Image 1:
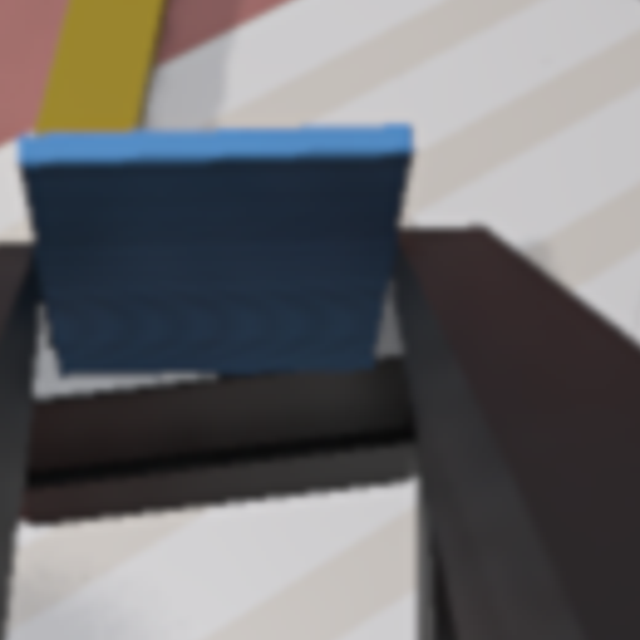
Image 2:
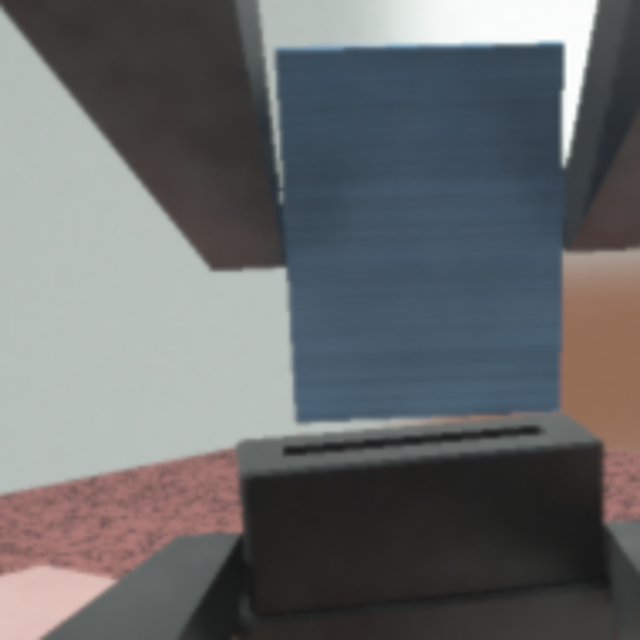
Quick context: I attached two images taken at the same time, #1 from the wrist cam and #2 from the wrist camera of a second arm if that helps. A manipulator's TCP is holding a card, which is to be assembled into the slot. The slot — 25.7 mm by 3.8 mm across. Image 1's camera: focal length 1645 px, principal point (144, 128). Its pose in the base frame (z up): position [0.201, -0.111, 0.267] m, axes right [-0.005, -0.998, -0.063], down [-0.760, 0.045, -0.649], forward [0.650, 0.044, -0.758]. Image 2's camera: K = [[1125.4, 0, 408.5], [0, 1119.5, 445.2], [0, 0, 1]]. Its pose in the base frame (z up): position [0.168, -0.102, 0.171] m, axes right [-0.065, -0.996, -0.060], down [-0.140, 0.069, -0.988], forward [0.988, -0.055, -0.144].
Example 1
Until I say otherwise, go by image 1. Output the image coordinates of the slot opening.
(203, 309)

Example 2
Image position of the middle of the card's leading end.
(215, 362)

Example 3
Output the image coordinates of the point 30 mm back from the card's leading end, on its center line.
(215, 159)

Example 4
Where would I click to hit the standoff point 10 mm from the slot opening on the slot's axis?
(199, 248)

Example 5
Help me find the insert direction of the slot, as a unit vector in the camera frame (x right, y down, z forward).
[0.06, 0.55, 0.83]

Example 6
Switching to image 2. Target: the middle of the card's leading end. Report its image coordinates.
(427, 415)

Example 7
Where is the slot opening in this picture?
(415, 440)

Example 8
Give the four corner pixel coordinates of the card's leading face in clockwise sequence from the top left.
(295, 418), (556, 407), (560, 413), (295, 424)

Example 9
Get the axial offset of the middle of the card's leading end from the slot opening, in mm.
4.0 mm

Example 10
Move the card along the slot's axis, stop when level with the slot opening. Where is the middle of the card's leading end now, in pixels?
(429, 457)

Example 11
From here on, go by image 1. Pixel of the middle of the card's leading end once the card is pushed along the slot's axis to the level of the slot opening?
(216, 384)

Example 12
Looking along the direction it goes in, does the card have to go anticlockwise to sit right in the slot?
Yes

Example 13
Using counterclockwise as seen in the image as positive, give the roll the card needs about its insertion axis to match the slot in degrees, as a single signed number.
5

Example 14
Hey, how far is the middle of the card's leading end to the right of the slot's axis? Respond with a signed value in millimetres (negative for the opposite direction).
0.7

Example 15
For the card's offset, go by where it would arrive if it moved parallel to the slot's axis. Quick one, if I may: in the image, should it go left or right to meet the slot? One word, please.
left

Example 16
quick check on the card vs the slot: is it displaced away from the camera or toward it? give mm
toward the camera, 6.7 mm

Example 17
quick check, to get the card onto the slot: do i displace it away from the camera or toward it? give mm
away from the camera, 6.7 mm

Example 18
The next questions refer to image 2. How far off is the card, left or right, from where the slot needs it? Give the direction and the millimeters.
1.3 mm right

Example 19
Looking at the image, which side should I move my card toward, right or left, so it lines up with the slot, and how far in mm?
Left, 1.3 mm

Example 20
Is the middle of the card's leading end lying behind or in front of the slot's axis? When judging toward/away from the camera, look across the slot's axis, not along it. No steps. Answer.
in front
